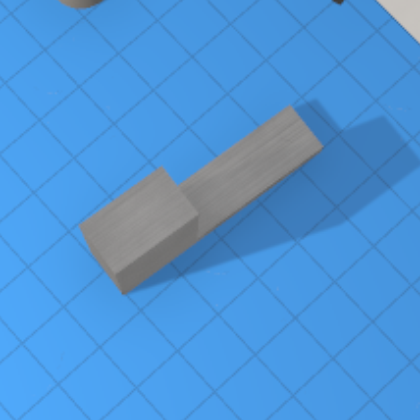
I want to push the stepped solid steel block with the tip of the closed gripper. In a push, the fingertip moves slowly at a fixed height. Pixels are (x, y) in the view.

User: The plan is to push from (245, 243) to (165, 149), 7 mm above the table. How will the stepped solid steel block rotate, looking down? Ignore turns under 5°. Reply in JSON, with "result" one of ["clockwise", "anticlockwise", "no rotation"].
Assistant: {"result": "anticlockwise"}
